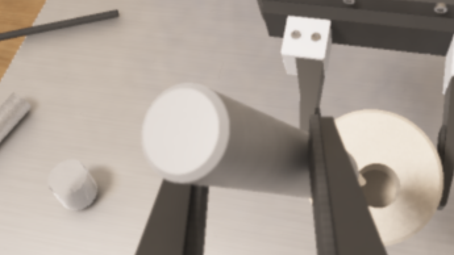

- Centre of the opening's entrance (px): (377, 185)
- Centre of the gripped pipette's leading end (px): (362, 181)
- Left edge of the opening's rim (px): (354, 185)
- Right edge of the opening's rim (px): (400, 185)
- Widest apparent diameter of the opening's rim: 47 px
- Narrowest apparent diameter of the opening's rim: 44 px
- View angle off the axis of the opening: 3°
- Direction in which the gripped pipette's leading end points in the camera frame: [0.40, 0.23, 0.89]
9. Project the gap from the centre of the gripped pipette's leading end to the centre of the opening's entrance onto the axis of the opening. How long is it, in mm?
Hard to tell when looking along the axis: about 16 to 38 mm. A look from the side would help.
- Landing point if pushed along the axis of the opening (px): (362, 185)
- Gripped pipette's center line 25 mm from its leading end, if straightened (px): (362, 176)
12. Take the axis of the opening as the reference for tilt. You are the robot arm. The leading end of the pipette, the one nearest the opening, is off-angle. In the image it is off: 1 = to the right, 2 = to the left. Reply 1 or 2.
1
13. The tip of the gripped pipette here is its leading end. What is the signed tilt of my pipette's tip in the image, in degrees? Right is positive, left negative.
12°
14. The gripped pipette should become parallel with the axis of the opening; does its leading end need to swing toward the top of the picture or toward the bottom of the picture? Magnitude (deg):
1° up
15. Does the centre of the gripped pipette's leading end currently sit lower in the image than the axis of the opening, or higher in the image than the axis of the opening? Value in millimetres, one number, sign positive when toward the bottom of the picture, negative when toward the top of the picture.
0
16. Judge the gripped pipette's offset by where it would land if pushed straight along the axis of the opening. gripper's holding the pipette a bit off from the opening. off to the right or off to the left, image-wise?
to the left
